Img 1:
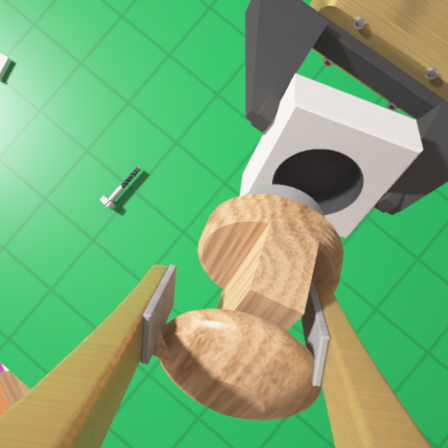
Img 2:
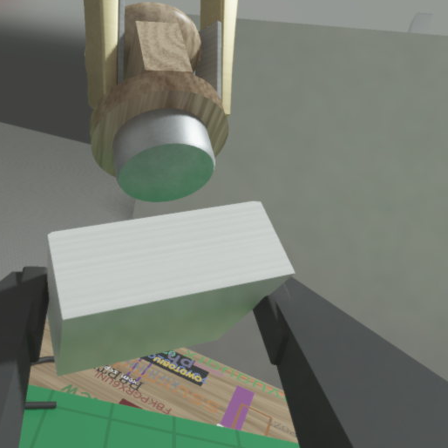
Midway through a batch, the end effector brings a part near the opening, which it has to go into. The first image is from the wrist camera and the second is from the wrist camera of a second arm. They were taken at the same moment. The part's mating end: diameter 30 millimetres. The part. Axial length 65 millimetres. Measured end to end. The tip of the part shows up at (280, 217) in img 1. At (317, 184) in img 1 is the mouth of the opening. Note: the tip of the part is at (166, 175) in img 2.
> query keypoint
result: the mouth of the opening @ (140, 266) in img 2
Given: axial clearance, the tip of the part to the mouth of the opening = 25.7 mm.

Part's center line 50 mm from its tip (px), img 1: (242, 348)
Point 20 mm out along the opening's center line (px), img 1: (317, 223)
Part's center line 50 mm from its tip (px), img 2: (144, 66)
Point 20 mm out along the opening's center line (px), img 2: (122, 202)
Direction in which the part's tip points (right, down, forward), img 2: [0.09, 0.80, -0.59]
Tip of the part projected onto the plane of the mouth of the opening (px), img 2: (194, 253)
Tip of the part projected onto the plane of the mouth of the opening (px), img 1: (283, 166)
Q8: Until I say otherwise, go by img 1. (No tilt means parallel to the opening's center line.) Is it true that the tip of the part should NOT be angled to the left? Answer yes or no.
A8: no
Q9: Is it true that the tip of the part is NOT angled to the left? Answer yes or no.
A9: yes
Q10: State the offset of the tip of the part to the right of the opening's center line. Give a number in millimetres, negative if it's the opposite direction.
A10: -12.2
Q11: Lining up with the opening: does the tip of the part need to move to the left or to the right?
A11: Right
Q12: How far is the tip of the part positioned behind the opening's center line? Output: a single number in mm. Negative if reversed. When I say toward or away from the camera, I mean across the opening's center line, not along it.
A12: -8.5
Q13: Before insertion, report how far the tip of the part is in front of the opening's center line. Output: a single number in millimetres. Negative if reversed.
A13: 8.5
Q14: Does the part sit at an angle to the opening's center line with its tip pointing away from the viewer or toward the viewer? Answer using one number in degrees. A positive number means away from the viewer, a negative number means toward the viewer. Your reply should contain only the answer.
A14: 1
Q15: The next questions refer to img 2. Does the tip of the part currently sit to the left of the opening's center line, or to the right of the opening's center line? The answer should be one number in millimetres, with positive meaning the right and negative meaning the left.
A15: 14.7
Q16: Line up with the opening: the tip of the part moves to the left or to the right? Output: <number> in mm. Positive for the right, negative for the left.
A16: -14.7
